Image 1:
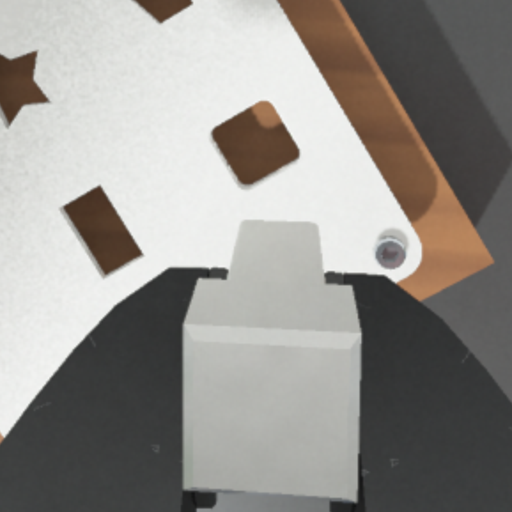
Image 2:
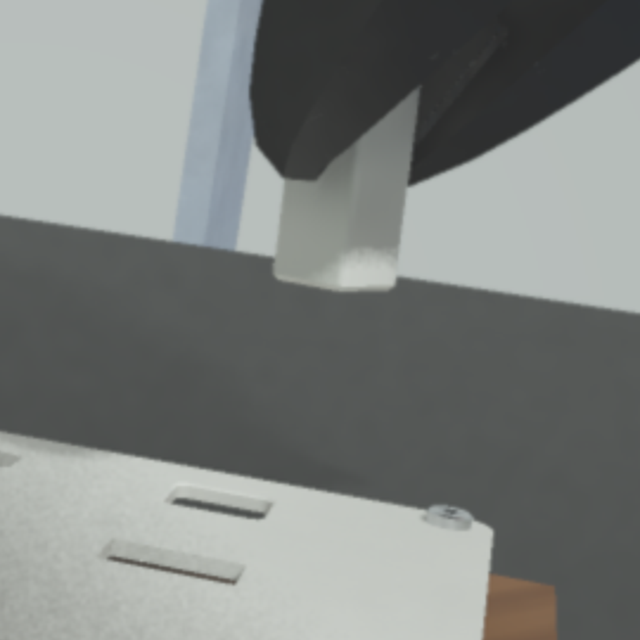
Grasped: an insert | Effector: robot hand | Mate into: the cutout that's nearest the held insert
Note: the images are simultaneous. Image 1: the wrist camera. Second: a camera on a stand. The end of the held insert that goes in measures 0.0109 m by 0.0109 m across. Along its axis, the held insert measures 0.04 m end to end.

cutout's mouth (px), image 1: (255, 144)
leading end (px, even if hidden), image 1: (278, 258)
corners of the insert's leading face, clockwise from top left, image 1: (243, 222), (314, 225), (313, 293), (243, 290)
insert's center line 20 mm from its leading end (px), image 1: (275, 320)
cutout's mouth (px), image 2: (218, 500)
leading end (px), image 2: (333, 284)
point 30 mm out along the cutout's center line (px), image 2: (256, 260)
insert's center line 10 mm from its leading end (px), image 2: (343, 200)
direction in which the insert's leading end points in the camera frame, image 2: [-0.09, 0.98, 0.17]
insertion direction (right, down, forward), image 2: [-0.13, 0.97, 0.19]
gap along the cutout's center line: 28.7 mm
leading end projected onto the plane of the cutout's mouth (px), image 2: (295, 516)
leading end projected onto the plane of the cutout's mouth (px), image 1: (279, 194)
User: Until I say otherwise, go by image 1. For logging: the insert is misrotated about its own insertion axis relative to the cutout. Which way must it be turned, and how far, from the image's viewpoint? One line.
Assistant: counterclockwise 31 degrees
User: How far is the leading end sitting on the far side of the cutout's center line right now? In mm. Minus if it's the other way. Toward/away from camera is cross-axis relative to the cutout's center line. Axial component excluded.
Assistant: 8.4
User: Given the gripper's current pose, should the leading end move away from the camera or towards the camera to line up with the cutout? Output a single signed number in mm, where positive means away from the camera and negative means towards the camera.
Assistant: -8.4
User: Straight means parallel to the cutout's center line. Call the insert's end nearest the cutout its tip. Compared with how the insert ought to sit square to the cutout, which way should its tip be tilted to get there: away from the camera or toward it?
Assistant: Toward it
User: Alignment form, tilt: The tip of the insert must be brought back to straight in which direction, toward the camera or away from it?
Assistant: The tip must be brought back 2° toward the camera.
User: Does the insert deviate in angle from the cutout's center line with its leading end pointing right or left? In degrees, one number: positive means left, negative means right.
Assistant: -1
